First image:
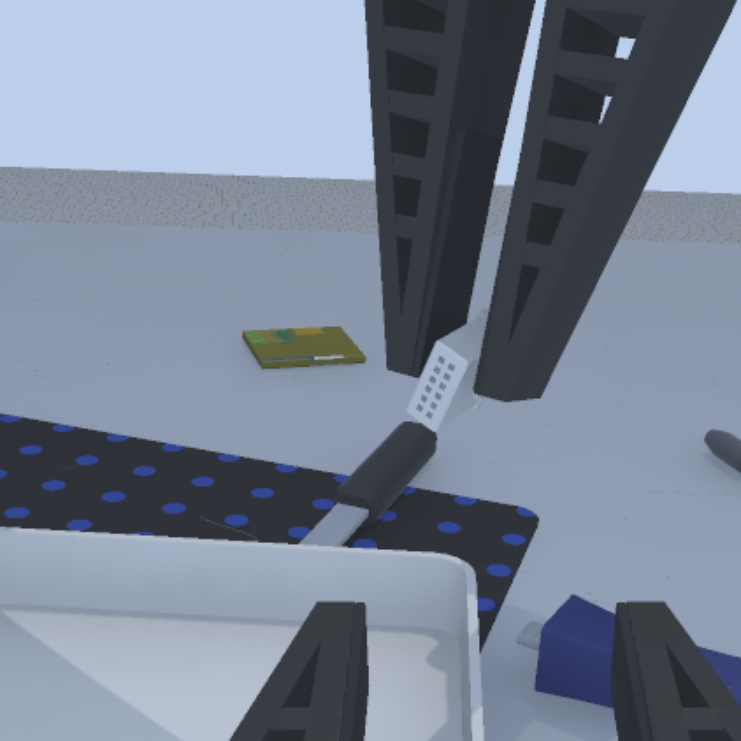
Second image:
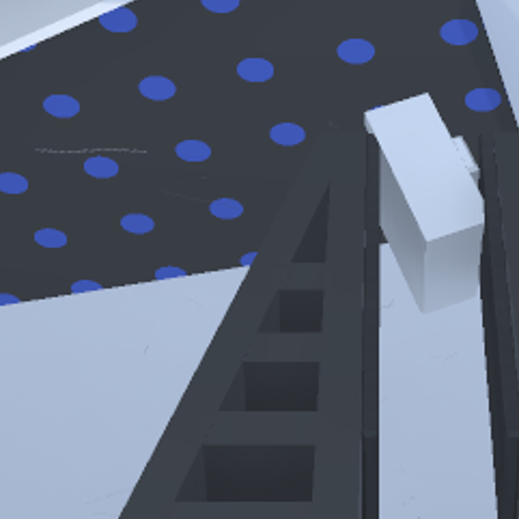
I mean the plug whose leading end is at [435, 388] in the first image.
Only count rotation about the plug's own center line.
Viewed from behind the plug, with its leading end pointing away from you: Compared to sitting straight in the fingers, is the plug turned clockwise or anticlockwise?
anticlockwise
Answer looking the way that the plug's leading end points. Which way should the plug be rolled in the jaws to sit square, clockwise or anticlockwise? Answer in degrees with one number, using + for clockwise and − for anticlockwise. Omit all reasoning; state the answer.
+22
